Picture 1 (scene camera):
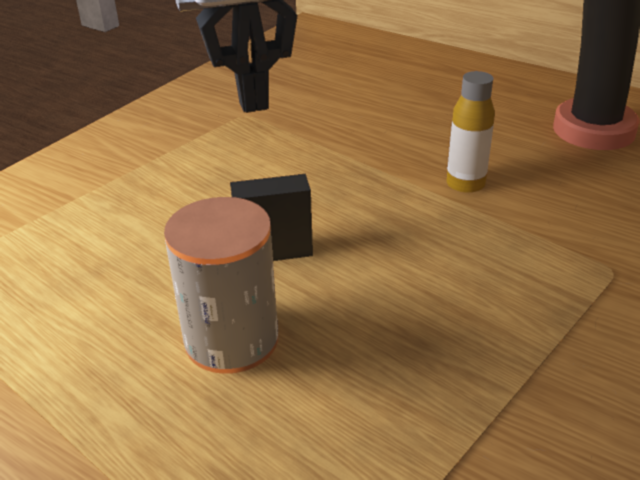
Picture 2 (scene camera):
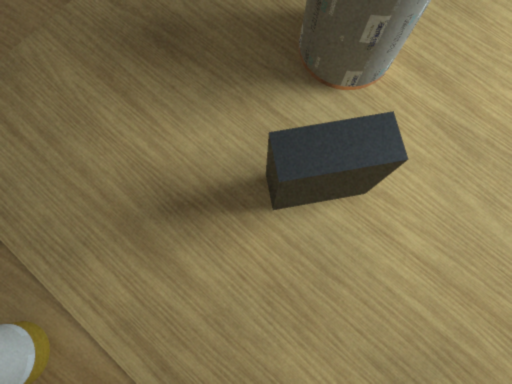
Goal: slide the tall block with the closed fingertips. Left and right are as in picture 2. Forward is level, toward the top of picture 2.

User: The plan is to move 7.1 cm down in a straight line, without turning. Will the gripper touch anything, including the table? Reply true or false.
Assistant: false
